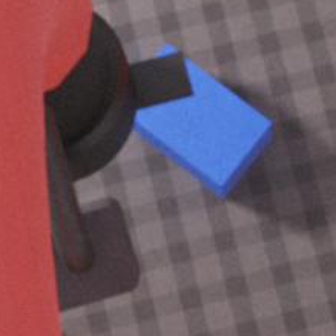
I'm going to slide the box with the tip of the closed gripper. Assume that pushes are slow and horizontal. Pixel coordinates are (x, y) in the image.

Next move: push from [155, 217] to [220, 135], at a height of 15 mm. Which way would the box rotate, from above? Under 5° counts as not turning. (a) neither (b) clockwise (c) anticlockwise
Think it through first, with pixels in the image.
In the image, it goes mostly up.
The center of mass is at [195, 122].
The push's line passes right of the center of mass.
Pushing up, right of the center of mass, turns it counterclockwise.
Answer: c
